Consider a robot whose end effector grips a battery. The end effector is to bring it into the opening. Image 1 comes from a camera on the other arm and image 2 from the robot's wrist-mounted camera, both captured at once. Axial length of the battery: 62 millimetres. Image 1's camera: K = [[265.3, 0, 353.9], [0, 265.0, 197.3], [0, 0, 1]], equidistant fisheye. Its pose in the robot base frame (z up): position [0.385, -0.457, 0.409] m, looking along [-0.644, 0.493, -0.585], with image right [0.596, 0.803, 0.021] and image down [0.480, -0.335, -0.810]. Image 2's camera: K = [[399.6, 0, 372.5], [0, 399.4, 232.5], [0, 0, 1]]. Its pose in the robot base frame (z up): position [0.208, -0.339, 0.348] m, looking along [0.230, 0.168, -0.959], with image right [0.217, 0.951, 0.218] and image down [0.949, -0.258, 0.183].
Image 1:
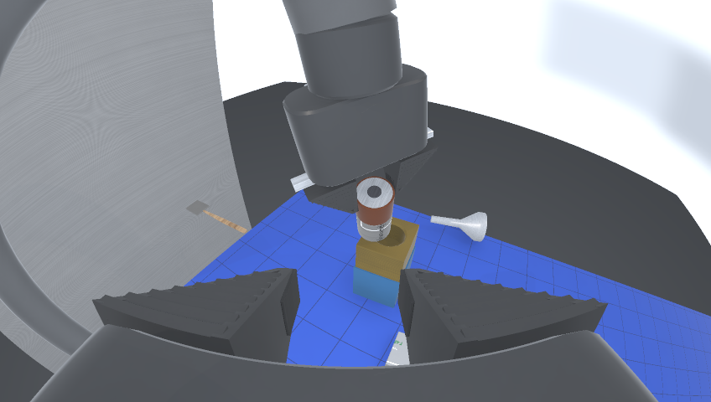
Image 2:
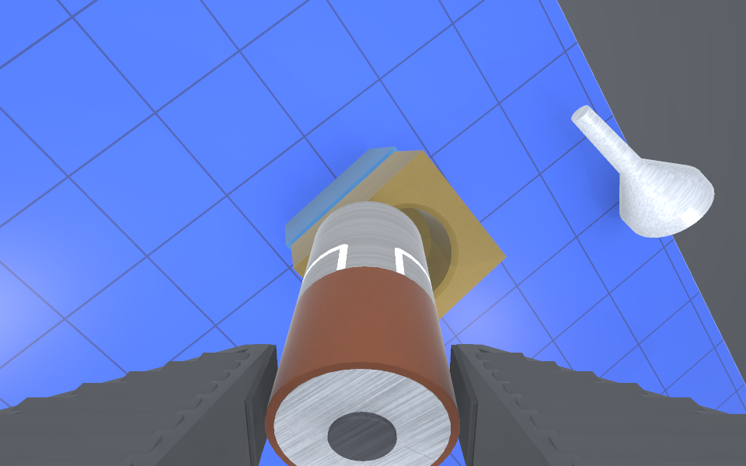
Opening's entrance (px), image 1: [389, 233]
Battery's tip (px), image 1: [374, 226]
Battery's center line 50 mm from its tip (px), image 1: [374, 199]
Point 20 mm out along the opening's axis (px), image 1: [391, 218]
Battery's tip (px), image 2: [368, 250]
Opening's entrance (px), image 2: [407, 258]
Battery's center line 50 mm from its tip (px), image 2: [364, 381]
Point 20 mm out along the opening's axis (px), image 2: [427, 274]
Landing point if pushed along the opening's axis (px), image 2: [361, 243]
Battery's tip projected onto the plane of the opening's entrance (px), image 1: [373, 234]
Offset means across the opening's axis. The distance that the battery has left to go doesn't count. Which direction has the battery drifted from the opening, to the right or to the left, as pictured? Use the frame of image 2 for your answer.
It has drifted to the left.
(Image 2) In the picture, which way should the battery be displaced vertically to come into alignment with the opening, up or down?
Down
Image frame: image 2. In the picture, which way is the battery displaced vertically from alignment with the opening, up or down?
Up
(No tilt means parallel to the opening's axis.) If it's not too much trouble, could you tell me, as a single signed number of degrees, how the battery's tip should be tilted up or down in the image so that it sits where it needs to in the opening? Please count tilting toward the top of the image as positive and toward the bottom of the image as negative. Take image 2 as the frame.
-17°
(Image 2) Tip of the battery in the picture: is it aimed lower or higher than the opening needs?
higher
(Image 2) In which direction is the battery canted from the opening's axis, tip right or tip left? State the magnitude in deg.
Right, 12°
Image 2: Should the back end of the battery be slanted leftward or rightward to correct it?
It should be slanted rightward.
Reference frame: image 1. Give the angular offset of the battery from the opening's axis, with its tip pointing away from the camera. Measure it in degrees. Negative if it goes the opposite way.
21
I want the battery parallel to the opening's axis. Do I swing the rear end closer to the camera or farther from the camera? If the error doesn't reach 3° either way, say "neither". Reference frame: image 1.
Farther
